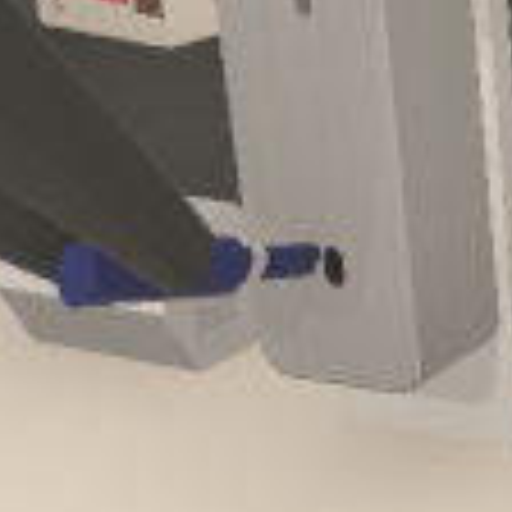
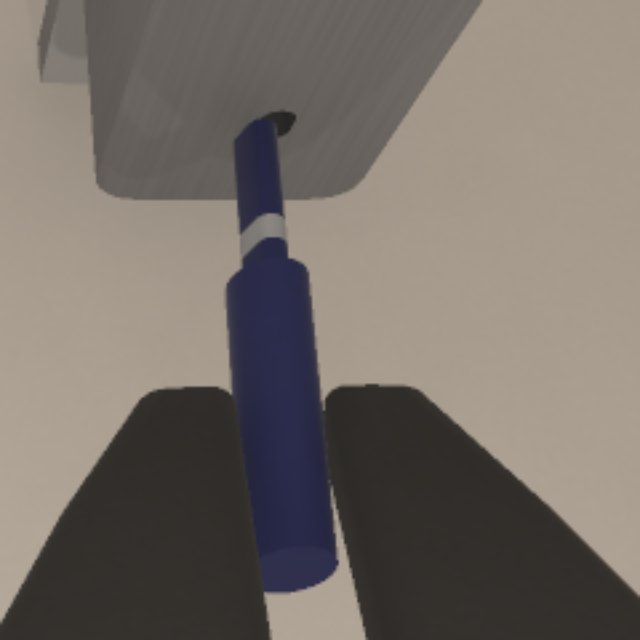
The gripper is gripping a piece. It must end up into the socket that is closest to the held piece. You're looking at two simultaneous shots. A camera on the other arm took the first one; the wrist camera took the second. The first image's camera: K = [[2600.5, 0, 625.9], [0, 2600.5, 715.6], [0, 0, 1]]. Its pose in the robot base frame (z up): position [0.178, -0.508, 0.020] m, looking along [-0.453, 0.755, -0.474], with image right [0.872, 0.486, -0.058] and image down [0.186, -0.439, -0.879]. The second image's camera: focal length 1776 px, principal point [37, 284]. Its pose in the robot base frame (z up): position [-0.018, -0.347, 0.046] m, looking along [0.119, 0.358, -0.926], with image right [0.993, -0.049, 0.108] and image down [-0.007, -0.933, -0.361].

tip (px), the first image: [311, 259]
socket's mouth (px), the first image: [333, 267]
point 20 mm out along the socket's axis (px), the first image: [221, 327]
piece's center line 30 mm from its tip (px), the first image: [111, 273]
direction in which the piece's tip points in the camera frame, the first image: [0.56, -0.19, 0.81]
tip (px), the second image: [254, 134]
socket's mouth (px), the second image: [275, 125]
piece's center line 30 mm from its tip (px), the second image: [284, 501]
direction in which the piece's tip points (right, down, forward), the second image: [0.01, -0.81, 0.59]
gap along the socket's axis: 1.3 mm
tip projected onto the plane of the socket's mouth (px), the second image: [252, 118]
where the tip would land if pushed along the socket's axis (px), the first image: [318, 256]
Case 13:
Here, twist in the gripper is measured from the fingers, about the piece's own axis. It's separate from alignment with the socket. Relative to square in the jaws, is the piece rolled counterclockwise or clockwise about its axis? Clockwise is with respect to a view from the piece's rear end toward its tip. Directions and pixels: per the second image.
clockwise
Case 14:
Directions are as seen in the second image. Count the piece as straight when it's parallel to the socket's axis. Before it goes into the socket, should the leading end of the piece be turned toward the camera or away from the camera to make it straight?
toward
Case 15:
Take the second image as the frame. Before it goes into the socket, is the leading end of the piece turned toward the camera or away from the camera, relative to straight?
away
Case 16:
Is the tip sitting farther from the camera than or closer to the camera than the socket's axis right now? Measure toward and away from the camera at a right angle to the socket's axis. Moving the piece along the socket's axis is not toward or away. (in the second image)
closer
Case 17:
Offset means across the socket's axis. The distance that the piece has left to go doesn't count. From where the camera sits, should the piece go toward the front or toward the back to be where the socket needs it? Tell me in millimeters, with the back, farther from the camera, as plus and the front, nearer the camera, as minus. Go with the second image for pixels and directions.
+1.5 mm
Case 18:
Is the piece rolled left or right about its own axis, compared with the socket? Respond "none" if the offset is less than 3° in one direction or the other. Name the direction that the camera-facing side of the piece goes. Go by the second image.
right
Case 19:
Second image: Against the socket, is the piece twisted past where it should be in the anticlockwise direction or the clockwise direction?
clockwise
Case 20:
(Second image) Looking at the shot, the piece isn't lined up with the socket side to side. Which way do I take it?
Right
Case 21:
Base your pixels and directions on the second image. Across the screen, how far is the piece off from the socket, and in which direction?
1.6 mm to the left
